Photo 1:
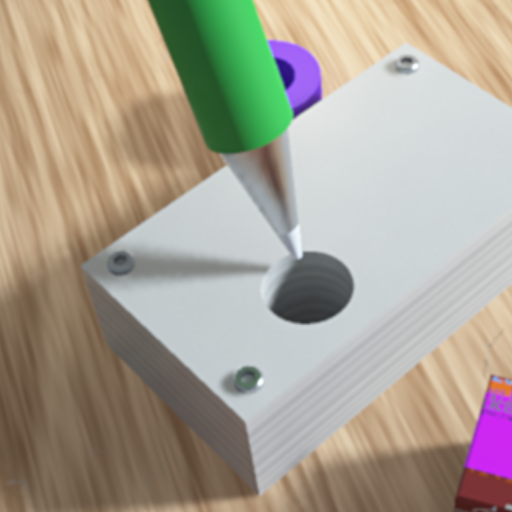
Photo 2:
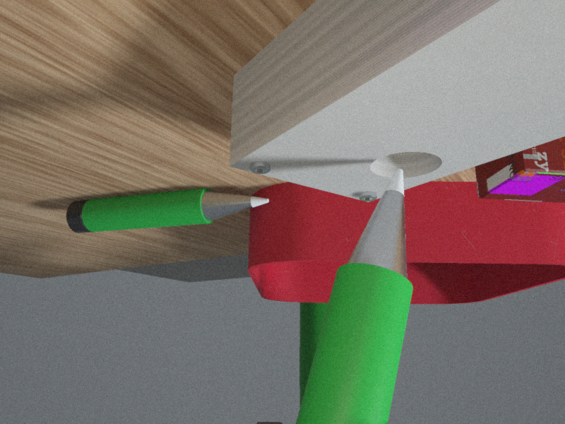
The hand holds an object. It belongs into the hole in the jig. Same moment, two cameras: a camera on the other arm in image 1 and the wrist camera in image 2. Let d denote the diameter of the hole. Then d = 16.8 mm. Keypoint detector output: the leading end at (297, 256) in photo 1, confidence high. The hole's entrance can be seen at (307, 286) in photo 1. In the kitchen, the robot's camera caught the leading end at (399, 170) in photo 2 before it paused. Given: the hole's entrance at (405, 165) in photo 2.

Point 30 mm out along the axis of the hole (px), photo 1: (295, 171)
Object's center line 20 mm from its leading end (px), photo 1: (263, 166)
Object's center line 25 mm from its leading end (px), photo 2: (377, 267)
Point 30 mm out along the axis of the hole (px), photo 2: (412, 291)
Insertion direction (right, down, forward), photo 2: [0.02, -0.96, 0.28]
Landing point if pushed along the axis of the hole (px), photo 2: (398, 158)
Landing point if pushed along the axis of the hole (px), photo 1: (298, 267)
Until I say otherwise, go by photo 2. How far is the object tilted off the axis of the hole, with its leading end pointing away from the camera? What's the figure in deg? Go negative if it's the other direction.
15
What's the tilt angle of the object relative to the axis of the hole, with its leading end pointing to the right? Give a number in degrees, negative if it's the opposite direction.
13
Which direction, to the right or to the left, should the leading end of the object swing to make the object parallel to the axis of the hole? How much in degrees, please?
13° left
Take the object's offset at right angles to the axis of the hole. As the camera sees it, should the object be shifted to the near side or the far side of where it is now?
the far side
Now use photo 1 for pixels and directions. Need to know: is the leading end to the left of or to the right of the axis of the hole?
Left
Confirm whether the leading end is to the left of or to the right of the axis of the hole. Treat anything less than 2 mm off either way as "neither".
neither
